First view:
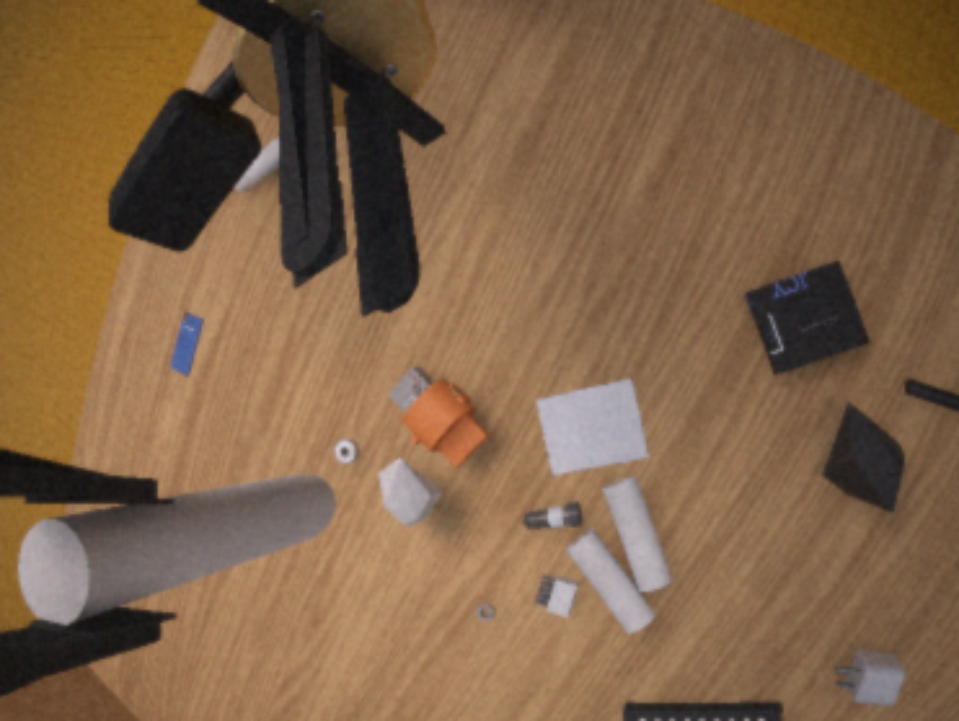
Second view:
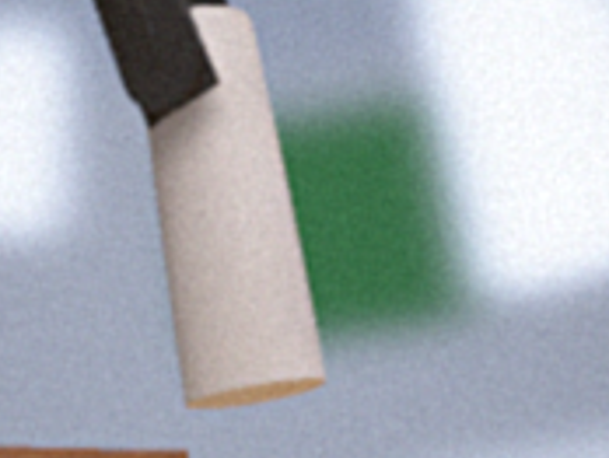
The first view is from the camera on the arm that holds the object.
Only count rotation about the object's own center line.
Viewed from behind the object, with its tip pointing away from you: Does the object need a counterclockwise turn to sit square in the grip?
no
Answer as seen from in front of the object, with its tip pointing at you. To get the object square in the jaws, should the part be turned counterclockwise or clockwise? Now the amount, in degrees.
counterclockwise, 21°
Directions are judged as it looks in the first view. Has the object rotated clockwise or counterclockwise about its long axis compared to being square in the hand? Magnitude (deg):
counterclockwise, 21°
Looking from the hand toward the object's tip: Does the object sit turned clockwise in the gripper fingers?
no
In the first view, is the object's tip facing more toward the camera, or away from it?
away
